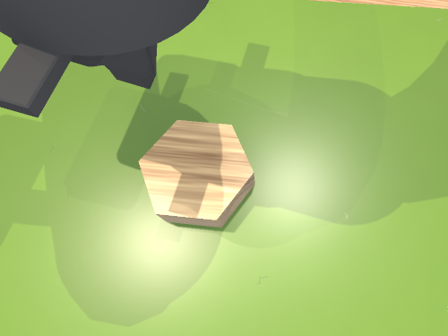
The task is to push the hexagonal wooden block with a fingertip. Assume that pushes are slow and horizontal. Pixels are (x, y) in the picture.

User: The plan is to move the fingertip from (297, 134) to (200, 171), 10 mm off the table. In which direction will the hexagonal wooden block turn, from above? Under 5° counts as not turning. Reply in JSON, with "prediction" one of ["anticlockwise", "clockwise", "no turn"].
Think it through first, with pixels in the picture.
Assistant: In the picture, it goes mostly left.
The center of mass is at (199, 173).
The push's line passes through the center of mass.
Pushing left, through the center of mass, slides it with almost no turn.
Answer: {"prediction": "no turn"}
